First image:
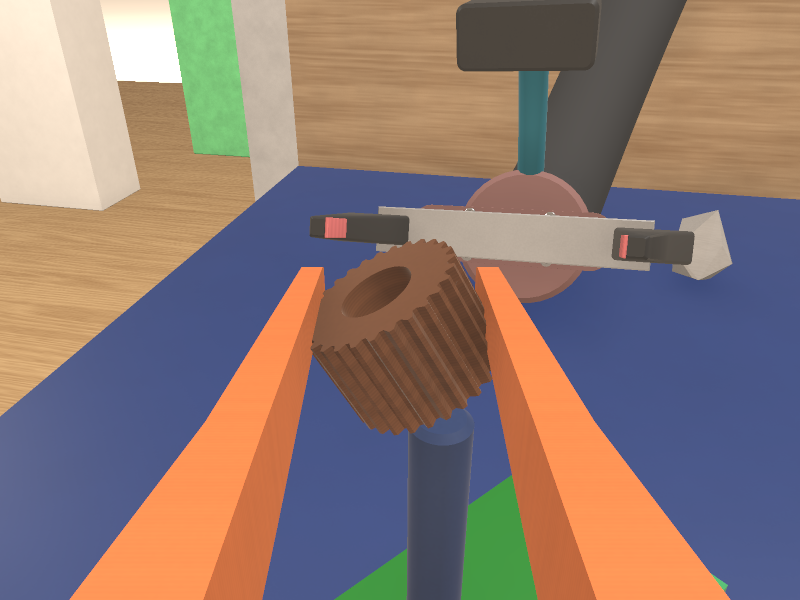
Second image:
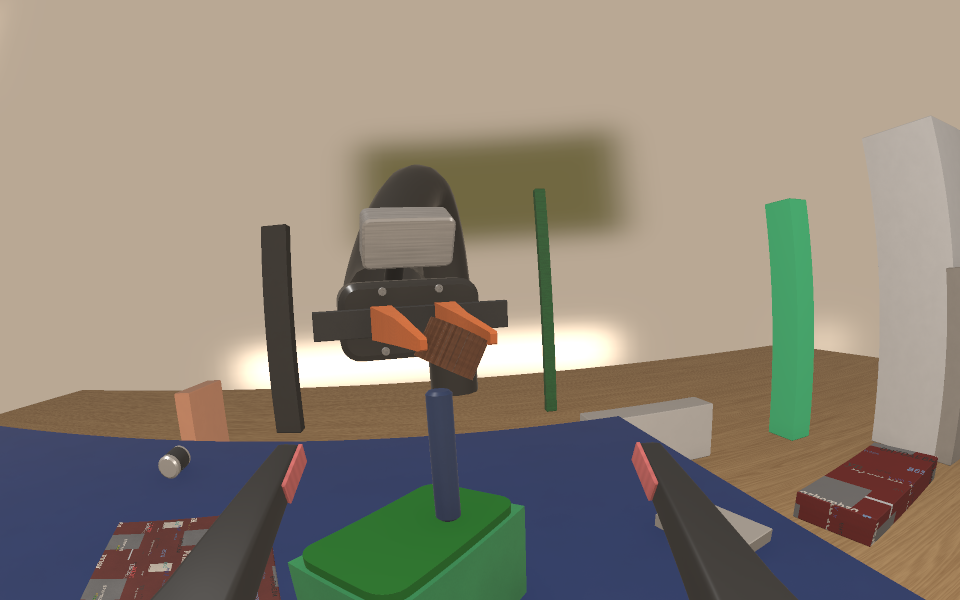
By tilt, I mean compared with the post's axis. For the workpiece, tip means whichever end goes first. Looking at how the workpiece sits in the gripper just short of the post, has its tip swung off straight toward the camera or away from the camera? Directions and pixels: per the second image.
Its tip has swung 8° toward the camera.
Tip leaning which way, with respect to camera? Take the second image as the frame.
Toward the camera.
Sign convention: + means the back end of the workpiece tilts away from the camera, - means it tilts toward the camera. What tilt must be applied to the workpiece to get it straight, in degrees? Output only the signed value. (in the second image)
-8
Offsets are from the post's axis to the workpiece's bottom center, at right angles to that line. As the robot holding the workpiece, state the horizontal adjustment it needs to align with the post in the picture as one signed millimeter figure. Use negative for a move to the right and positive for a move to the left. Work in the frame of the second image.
+2.5 mm
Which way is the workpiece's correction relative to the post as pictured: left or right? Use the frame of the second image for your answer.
Left
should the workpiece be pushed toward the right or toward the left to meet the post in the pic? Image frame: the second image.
toward the left
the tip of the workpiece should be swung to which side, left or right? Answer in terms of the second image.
right
